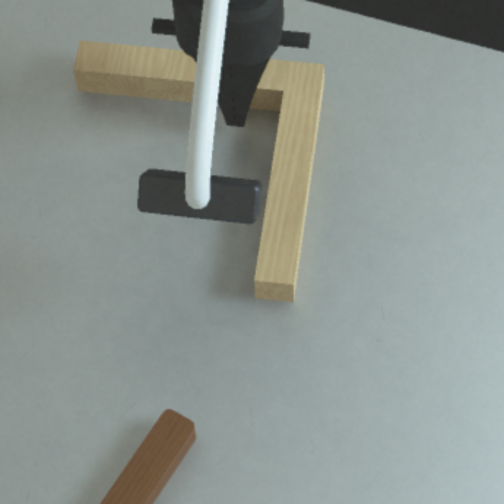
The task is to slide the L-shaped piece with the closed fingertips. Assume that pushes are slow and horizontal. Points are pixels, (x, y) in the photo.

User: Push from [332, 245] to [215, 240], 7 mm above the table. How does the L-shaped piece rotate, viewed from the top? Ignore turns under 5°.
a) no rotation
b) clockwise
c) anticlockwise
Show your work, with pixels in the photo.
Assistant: In the photo, it goes mostly left.
The center of mass is at [239, 130]. Projected to the push's height, it's at [240, 135].
The push's line passes below the center of mass.
Pushing left, below the center of mass, turns it clockwise.
Answer: b
